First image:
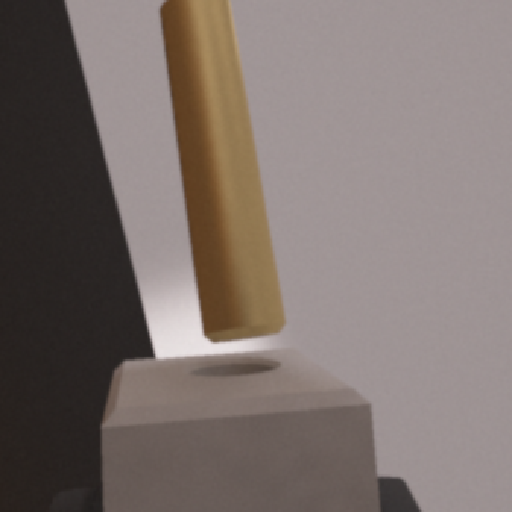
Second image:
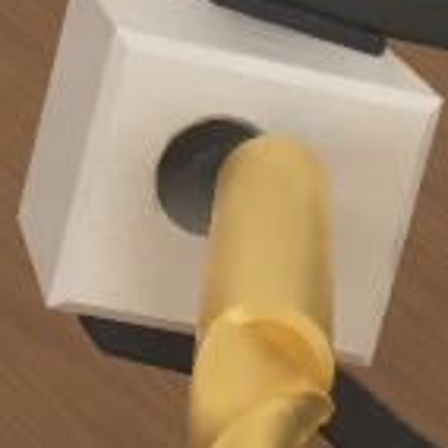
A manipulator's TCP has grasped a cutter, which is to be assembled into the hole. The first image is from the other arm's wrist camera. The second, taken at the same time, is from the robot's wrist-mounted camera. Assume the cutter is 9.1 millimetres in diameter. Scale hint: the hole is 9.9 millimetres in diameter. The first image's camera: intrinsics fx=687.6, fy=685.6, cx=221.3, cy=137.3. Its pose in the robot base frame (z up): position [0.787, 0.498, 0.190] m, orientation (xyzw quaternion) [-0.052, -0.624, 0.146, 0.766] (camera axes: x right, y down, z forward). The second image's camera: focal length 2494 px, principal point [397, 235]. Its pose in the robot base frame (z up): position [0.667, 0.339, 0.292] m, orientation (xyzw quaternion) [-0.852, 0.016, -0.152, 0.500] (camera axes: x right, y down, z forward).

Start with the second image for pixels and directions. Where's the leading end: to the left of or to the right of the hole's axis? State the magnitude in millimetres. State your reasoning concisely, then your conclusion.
Leading end at [273, 186], hole at [217, 181]
Gap along the axis ≈ 3.4 mm
Pushed straight in, it lands at [265, 175]
Its miss has a component of 48.1 px to the right
Scale that way ≈ 12.22 px/mm
Offset = 48.1 / 12.22 = 3.9 mm
=> Right, 3.9 mm
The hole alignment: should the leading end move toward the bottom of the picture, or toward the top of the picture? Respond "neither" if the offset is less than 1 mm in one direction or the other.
neither
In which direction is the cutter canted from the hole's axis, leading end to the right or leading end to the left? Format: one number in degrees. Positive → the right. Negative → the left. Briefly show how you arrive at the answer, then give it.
Leading end at [273, 186]
50 mm back along its center line: [260, 423]
If it were straight, that would be at [425, 401]
The difference has a component of 162.2 px to the left
At about 16.11 px/mm, that's 162.2 / 16.11 = 10.1 mm
Its tail end leans asin(10.1 / 50) = 12° that way, so its leading end points to the right
=> 12
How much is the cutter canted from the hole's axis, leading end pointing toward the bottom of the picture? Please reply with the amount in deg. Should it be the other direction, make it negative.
-1
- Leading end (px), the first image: [245, 338]
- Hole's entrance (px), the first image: [231, 366]
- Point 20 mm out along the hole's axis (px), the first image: [221, 188]
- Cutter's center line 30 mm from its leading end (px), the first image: [206, 84]
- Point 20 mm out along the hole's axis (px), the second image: [262, 252]
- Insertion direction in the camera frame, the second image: [-0.23, -0.28, 0.93]
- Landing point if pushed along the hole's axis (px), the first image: [247, 371]
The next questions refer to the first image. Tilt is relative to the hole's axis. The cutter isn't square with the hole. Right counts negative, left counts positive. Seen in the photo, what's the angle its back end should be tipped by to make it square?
-5°
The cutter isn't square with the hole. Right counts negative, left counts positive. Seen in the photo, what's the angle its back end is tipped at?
5°
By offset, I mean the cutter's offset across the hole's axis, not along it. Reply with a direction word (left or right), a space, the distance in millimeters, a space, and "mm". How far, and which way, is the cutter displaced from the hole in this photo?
right 1.7 mm
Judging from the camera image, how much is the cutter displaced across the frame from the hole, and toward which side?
1.7 mm toward the right
